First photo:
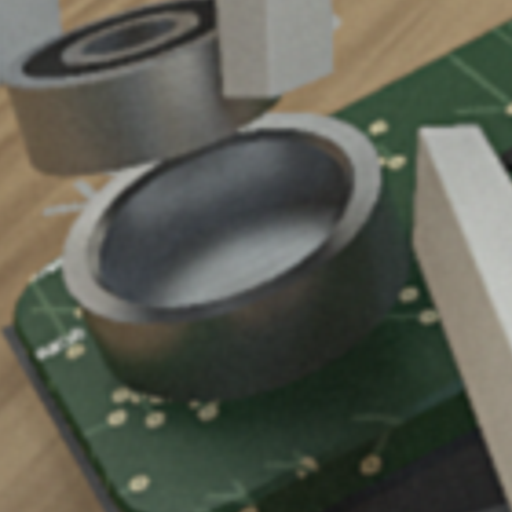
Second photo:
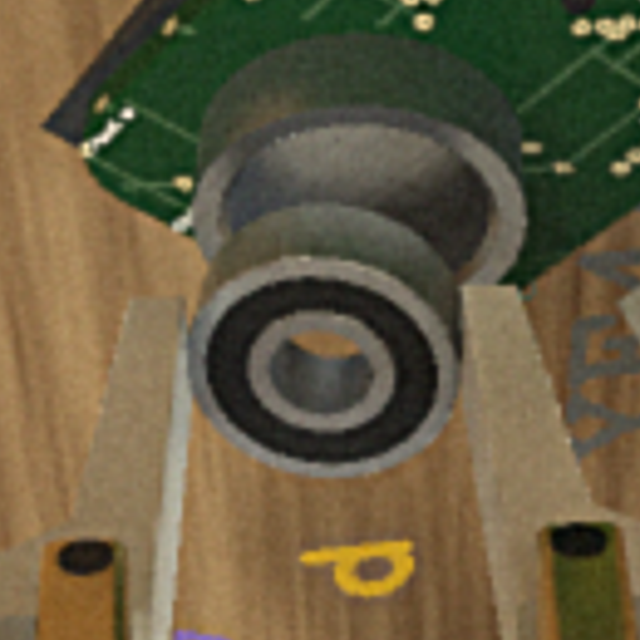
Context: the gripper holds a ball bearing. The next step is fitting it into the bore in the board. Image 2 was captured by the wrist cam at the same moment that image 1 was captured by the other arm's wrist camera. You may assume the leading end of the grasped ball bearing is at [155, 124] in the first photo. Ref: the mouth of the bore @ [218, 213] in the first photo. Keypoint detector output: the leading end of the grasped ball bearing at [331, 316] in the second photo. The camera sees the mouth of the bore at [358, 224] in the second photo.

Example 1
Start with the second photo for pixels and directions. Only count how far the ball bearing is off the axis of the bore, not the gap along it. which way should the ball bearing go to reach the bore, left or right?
right
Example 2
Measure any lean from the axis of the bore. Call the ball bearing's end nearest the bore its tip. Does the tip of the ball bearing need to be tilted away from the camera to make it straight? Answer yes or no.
no
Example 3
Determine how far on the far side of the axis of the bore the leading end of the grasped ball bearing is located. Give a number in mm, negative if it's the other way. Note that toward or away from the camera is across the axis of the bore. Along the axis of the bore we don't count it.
+0.6
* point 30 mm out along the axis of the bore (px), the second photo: [354, 446]
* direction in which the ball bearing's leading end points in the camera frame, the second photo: [0.12, -0.57, 0.81]
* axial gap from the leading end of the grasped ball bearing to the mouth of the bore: 12.6 mm
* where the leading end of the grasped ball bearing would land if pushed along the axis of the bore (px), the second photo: [333, 228]
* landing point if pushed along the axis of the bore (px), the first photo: [195, 216]
